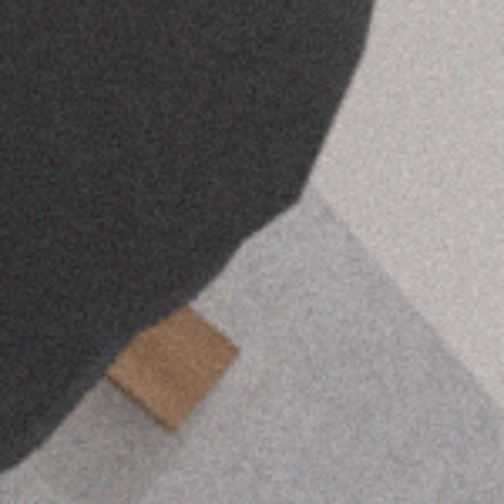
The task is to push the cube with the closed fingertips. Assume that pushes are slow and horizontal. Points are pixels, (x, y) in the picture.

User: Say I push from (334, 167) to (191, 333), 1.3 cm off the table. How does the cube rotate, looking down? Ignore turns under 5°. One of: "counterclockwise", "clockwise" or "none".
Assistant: none
